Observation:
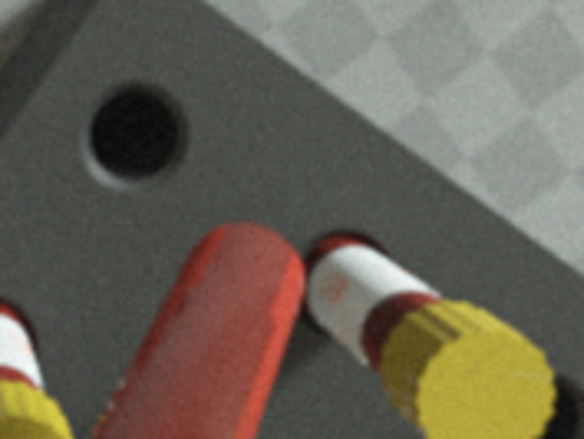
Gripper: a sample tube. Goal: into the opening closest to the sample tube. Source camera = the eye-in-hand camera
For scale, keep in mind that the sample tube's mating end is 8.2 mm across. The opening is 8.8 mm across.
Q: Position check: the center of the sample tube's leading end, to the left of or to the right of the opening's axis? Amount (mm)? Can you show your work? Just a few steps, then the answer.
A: Leading end at [244, 276], opening at [134, 137]
Gap along the axis ≈ 56.4 mm
Pushed straight in, it lands at [143, 176]
Its miss has a component of 9.7 px right
Scale that way ≈ 10.33 px/mm
Offset = 9.7 / 10.33 = 0.9 mm
=> 0.9 mm right

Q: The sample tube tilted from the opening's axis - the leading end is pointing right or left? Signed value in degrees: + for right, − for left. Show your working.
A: Leading end at [244, 276]
20 mm back along its center line: [199, 378]
If it were straight, that would be at [303, 334]
The difference has a component of 98.5 px left
At about 16.83 px/mm, that's 98.5 / 16.83 = 5.9 mm
Its back end leans asin(5.9 / 20) = 17° that way, so its leading end points right
=> 17

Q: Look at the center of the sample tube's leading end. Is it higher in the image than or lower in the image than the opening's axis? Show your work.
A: Leading end at [244, 276], opening at [134, 137]
Gap along the axis ≈ 56.4 mm
Pushed straight in, it lands at [143, 176]
Its miss has a component of 39.1 px toward the bottom of the picture
Scale that way ≈ 10.37 px/mm
Offset = 39.1 / 10.37 = 3.8 mm
=> lower

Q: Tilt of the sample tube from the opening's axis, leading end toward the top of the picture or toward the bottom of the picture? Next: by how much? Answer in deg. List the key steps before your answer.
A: Leading end at [244, 276]
20 mm back along its center line: [199, 378]
If it were straight, that would be at [303, 334]
The difference has a component of 48.0 px toward the bottom of the picture
At about 16.48 px/mm, that's 48.0 / 16.48 = 2.9 mm
Its back end leans asin(2.9 / 20) = 8° that way, so its leading end points toward the top of the picture
=> 8° up
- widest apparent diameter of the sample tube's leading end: 108 px
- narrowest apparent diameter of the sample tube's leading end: 101 px
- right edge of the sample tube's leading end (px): [298, 281]
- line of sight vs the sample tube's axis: 19°
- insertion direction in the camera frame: [0.00, -0.24, 0.97]
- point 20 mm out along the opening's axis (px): [162, 160]
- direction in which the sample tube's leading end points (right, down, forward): [0.29, -0.37, 0.88]
